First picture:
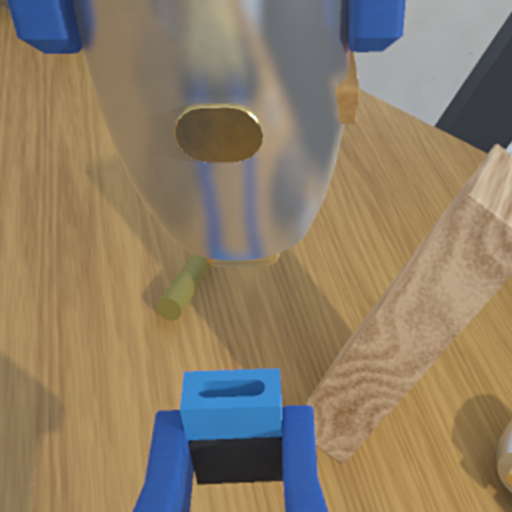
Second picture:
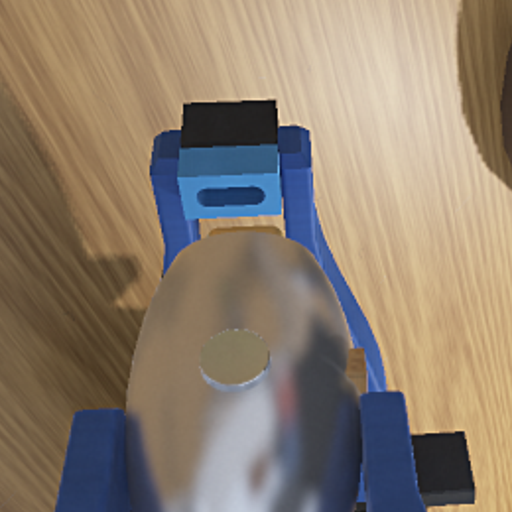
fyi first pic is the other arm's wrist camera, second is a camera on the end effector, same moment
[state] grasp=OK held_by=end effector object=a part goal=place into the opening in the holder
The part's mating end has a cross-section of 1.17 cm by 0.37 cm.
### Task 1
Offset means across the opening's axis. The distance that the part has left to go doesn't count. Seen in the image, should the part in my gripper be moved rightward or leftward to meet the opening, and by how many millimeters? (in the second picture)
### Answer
Leftward, 2.4 mm
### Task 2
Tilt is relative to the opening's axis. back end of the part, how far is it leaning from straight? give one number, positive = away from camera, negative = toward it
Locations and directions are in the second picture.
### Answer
+6.3°
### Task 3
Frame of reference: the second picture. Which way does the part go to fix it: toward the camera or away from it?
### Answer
Away from the camera, 9.4 mm.
